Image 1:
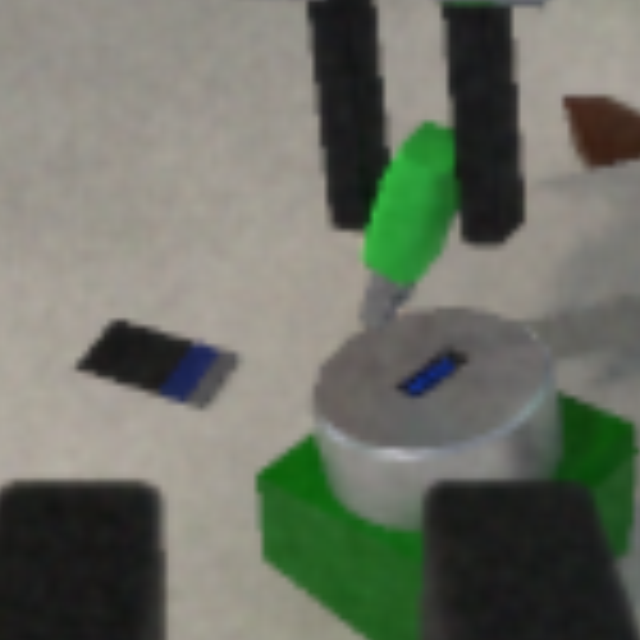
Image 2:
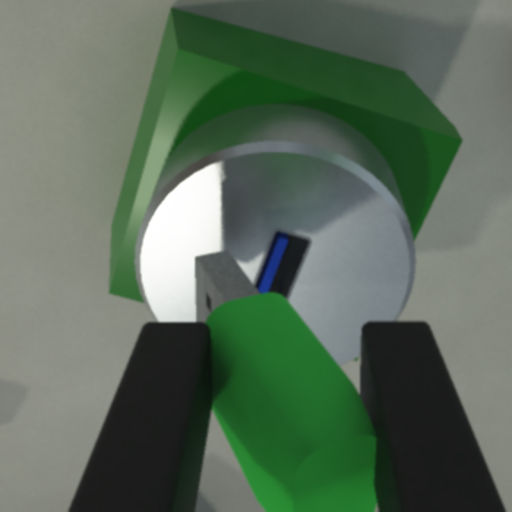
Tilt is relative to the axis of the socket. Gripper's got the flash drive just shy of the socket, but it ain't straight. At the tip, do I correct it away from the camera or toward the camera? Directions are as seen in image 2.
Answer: Toward
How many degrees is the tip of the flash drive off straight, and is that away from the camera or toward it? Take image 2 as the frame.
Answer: 4°, away from the camera
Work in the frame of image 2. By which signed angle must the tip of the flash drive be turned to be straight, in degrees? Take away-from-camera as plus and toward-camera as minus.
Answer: -4°
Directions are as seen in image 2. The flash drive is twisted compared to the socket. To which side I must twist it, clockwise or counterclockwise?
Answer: Clockwise
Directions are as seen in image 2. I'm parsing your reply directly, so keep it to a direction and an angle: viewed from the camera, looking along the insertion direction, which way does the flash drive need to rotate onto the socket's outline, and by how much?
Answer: clockwise 17°
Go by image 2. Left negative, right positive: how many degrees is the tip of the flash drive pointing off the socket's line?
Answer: -24°
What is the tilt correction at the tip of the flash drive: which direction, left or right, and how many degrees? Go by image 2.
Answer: Right, 24°
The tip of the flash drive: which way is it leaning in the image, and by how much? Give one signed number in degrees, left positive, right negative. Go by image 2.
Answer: 24°
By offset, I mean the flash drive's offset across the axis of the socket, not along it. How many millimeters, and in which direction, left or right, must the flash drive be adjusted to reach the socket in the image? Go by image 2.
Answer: 8.7 mm, right
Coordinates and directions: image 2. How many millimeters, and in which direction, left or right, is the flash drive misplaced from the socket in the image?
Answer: 8.7 mm, left
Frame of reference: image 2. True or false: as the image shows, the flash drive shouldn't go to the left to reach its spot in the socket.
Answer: True
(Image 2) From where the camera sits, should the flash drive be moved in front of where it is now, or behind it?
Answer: behind
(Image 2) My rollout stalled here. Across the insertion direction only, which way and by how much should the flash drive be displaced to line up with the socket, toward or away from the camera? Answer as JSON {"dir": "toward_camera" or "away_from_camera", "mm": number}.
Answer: {"dir": "away_from_camera", "mm": 2.1}
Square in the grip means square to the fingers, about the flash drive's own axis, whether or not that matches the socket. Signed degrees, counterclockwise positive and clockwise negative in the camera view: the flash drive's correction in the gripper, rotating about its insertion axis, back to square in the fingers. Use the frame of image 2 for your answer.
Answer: 2°
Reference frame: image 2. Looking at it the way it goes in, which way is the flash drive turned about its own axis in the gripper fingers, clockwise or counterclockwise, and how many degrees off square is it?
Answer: 2° clockwise
